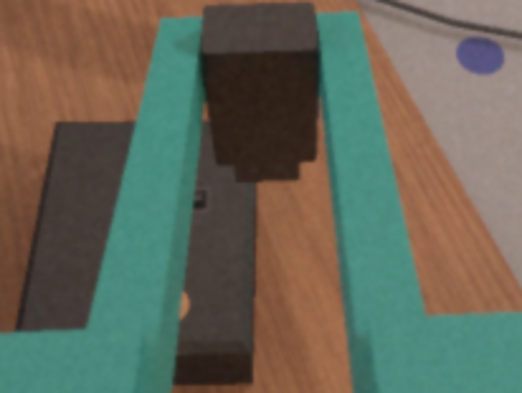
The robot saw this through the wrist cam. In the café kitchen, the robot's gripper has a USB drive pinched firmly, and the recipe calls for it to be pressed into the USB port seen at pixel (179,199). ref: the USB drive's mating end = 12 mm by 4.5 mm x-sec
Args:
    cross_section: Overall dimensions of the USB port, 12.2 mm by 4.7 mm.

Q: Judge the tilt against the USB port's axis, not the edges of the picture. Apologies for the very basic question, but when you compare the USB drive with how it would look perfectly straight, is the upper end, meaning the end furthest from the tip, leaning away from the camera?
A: No

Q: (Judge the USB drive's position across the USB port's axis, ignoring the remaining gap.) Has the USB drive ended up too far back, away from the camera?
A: No

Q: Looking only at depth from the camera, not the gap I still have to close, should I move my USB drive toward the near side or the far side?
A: Toward the far side.

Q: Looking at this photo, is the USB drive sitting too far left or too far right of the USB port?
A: It's sitting too far right.
